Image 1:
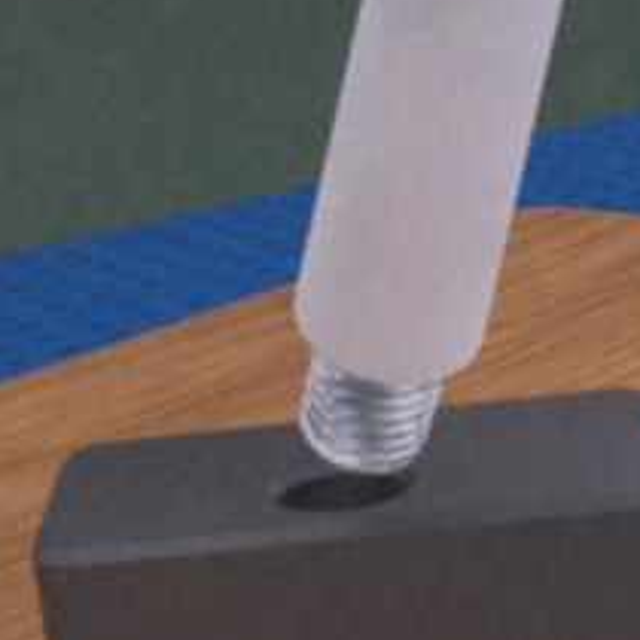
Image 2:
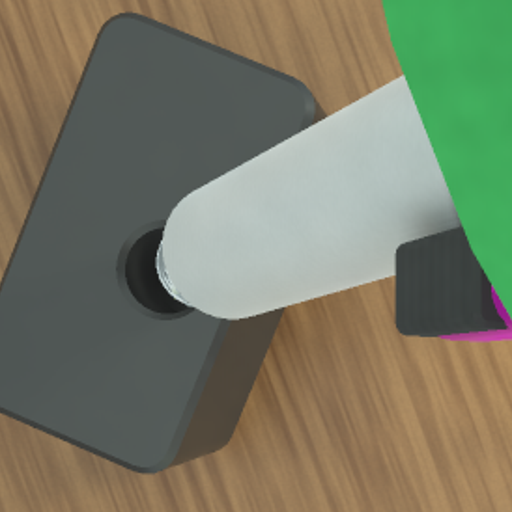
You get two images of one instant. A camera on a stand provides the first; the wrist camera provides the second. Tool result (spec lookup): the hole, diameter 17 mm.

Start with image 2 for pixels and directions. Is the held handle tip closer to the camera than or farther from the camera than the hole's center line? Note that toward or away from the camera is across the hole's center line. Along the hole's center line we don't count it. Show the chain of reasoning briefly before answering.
Image 2: tip at [197, 265], hole at [165, 270]
Image 1: tip at [362, 428], hole at [341, 484]
Let g be the gap along the axis, d the offset away from image 2's camera, and s the offset downward in image 2
s ≈ -2.6 mm
In image 2 it looks -5.4 mm out along the axis: 0.33 g + 0.94 d + 0.02 s = -5.4
In image 1 it looks 6.5 mm out along the axis: 0.95 g + 0.32 d - 0.03 s = 6.5
Solving: g = 9.8 mm, d = -9.1 mm
=> Closer
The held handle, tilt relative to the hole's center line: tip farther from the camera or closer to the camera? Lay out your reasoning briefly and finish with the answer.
Tip at [197, 265]
50 mm back along its center line: [296, 224]
If it were straight, that would be at [83, 231]
The difference has a component of 185.0 px closer to the camera
At about 7.23 px/mm, that's 185.0 / 7.23 = 25.6 mm
Its tail end leans asin(25.6 / 50) = 31° that way, so its tip points farther from the camera
=> Farther
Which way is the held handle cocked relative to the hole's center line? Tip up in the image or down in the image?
Down
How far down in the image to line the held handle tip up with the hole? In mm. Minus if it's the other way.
2.6
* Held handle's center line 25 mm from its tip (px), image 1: [396, 283]
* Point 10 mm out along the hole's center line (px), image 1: [332, 410]
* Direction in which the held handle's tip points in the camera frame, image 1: [-0.11, 0.72, 0.68]
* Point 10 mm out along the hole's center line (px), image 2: [146, 265]
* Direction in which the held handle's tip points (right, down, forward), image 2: [-0.48, 0.00, 0.88]
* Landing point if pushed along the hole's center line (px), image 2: [213, 269]
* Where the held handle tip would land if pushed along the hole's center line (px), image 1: [371, 504]
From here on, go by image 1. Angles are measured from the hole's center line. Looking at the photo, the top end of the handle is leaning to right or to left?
right
